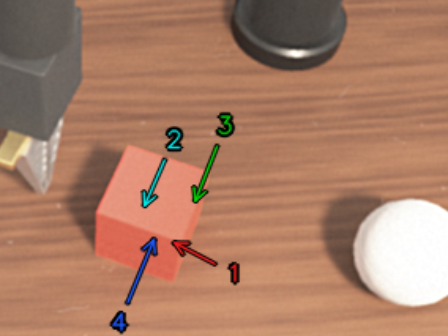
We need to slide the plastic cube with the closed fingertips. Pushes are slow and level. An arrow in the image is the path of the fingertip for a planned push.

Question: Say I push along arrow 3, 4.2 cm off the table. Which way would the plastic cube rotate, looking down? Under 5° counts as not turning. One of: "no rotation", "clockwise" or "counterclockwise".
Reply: clockwise
